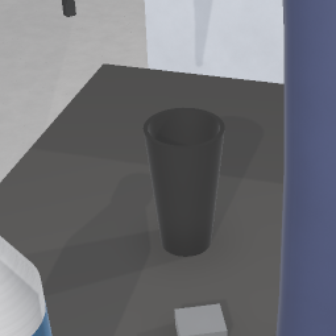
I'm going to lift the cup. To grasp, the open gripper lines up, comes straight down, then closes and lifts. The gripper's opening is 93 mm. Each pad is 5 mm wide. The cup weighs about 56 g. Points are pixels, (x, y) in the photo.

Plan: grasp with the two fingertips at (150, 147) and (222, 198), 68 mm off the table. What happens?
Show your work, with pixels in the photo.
Way in: clear.
The fingers overlap it by 40 mm from their tips.
Width at the pads: 59 mm
Once gripped, the pads press on it head-on.
Weight: about 56 g
Center of mass: (185, 188), 0 mm horizontally from the middle of where it's gripped
The pads can hold that.
Answer: It's held firmly, and lifts cleanly.
